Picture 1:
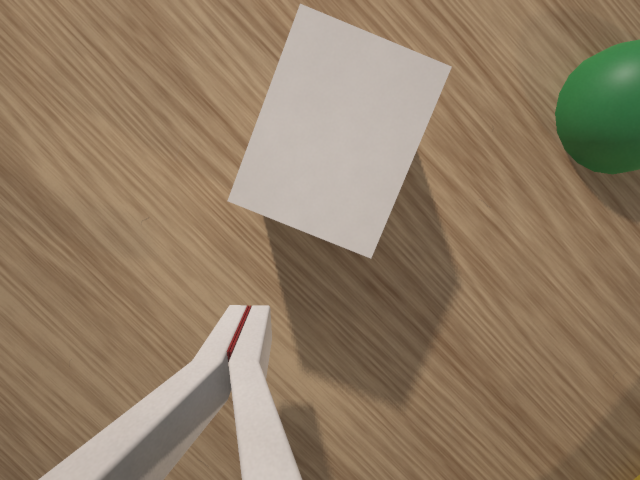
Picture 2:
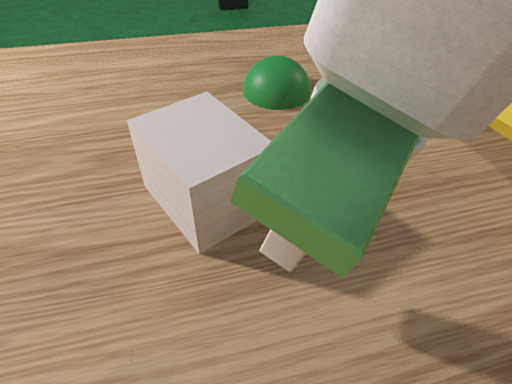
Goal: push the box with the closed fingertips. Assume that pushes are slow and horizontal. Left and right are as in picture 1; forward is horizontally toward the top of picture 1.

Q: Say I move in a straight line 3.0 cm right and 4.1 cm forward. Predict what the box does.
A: It slides, and turns counterclockwise by about 15° (seen from above).

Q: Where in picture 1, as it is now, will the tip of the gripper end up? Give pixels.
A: (329, 215)

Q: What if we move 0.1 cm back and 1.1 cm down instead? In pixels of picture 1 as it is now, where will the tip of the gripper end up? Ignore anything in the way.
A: (257, 316)

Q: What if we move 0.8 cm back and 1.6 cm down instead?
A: (260, 326)

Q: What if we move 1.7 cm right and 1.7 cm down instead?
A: (299, 308)

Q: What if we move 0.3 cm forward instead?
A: (250, 315)

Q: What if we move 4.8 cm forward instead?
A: (248, 194)

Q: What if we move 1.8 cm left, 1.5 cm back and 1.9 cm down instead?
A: (221, 340)
